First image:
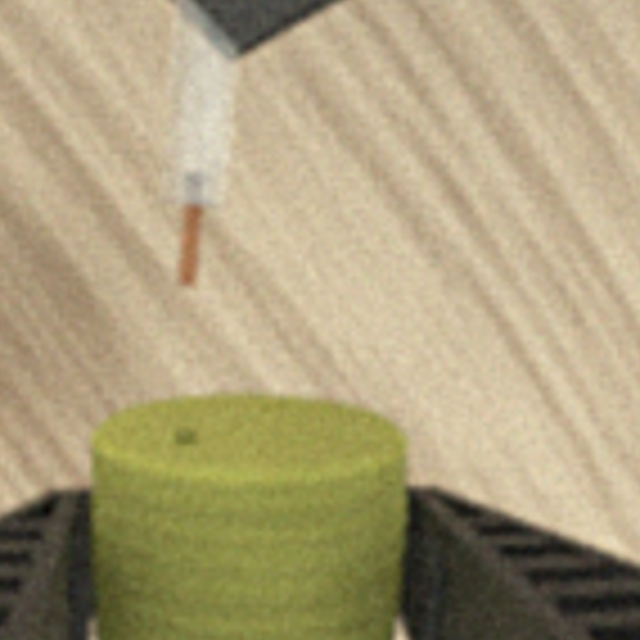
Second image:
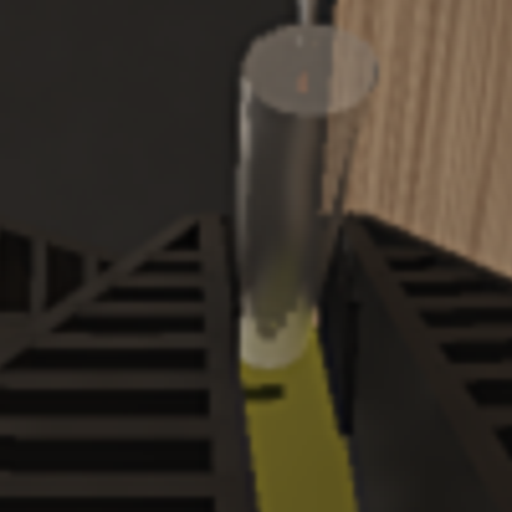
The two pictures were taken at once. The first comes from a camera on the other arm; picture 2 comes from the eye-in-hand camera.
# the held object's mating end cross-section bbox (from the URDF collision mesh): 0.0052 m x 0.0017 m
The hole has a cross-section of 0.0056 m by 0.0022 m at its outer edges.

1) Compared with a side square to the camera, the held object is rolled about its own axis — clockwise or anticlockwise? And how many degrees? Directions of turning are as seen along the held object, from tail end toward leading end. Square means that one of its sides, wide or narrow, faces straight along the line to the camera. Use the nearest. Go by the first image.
Unclear from this view: probably between 34 degrees clockwise and 7 degrees anticlockwise. I'd look again from closer, or from another side.
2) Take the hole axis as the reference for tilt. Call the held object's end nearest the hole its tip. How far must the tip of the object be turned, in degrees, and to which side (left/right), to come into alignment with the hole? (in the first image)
4 degrees, right
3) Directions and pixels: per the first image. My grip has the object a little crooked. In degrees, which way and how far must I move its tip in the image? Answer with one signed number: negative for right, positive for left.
-4°
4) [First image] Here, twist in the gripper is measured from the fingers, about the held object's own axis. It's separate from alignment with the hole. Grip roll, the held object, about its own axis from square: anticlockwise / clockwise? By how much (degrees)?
Hard to tell from this view: somewhere between 25 degrees clockwise and 6 degrees anticlockwise. A closer look or another angle would help.
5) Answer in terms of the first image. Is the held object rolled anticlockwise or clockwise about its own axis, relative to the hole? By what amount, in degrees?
Can't tell exactly from this view: somewhere between 7 degrees clockwise and 24 degrees anticlockwise. I'd look again from closer, or from another side.
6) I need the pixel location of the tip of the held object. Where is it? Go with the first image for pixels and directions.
[186, 284]
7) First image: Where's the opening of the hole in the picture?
[186, 437]
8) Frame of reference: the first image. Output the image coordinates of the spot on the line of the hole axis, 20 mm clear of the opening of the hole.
[186, 237]
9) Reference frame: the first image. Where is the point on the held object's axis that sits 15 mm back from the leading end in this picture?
[198, 130]
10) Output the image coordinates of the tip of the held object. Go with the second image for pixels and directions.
[266, 357]
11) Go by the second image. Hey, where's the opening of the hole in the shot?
[263, 393]
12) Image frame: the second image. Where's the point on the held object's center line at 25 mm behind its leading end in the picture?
[276, 298]
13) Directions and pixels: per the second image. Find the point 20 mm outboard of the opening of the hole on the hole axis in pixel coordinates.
[267, 344]
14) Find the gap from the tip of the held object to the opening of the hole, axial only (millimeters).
15
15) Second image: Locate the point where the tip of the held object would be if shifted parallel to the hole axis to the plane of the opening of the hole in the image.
[263, 393]
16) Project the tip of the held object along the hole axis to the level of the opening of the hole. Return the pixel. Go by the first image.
[186, 437]
